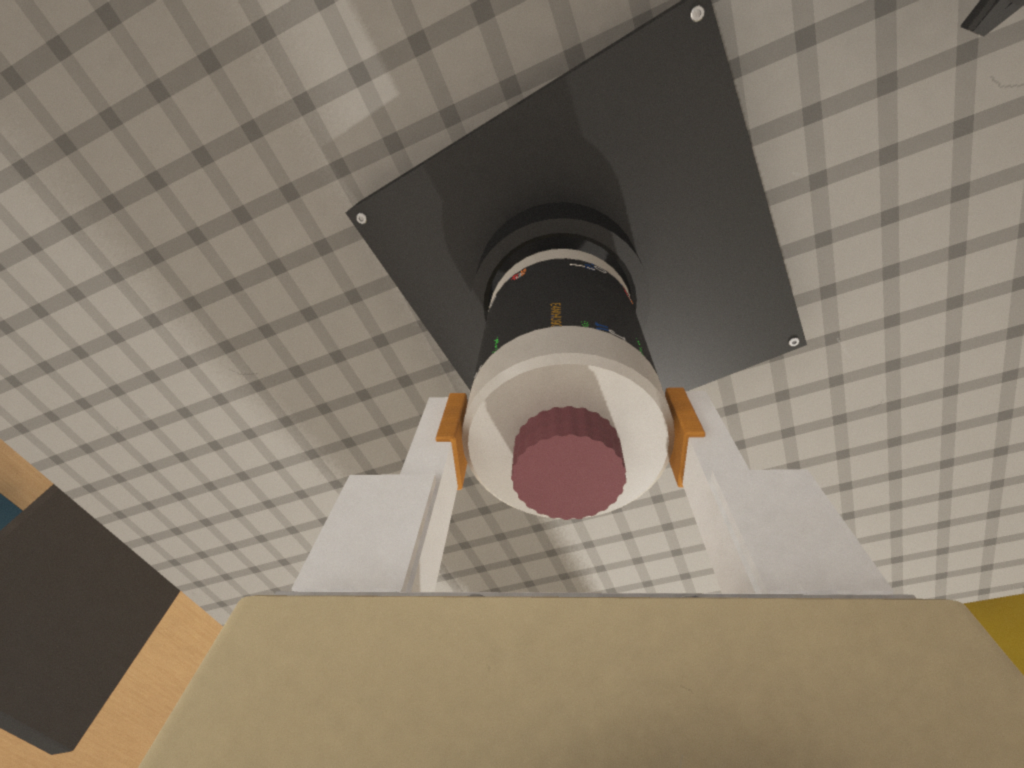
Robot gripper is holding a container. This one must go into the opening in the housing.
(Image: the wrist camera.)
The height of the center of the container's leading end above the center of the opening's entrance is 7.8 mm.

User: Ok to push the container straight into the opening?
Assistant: Yes. It's lined up and straight, so push it straight in.

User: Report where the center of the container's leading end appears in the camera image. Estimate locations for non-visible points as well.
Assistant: (559, 316)

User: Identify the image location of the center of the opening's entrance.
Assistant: (559, 309)

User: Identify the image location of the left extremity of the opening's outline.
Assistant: (488, 314)

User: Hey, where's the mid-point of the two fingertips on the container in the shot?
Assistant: (564, 415)

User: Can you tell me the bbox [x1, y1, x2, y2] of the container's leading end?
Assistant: [495, 252, 626, 372]

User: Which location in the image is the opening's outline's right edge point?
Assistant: (631, 303)

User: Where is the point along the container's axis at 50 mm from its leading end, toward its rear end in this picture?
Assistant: (563, 380)

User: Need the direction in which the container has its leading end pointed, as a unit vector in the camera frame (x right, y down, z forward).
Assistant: [0.06, -0.54, 0.84]

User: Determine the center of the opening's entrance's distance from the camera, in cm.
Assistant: 22.3 cm

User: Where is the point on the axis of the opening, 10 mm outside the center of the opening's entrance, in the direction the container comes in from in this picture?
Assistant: (559, 319)

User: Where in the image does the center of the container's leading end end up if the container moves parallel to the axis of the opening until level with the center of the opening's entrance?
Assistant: (559, 308)
